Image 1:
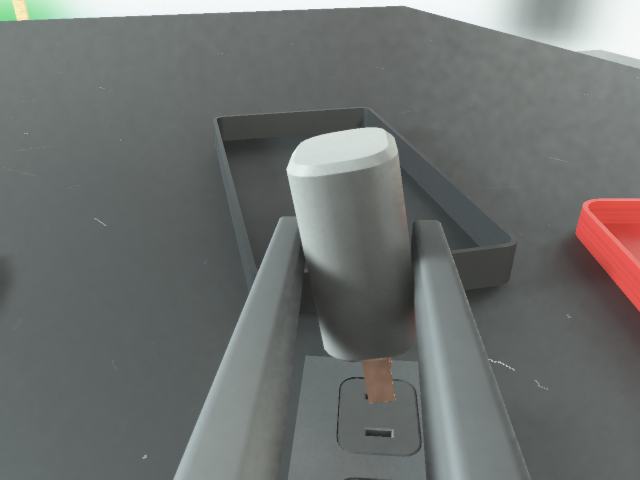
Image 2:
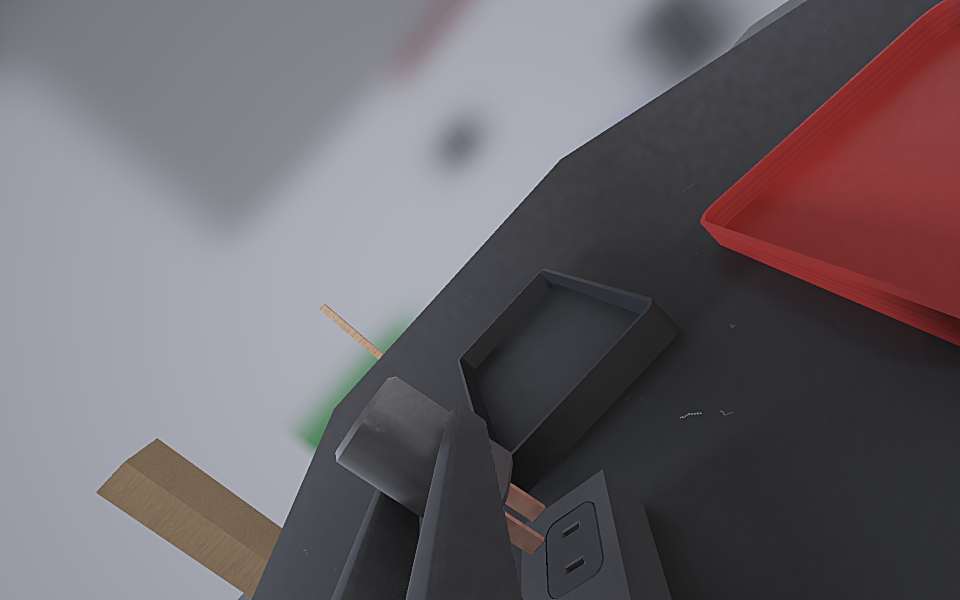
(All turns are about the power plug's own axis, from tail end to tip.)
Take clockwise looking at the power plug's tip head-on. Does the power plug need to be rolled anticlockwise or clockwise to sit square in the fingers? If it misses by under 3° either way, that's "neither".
neither

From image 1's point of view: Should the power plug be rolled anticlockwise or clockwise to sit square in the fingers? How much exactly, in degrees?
1° clockwise

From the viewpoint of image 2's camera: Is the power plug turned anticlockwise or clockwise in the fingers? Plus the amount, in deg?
1° anticlockwise
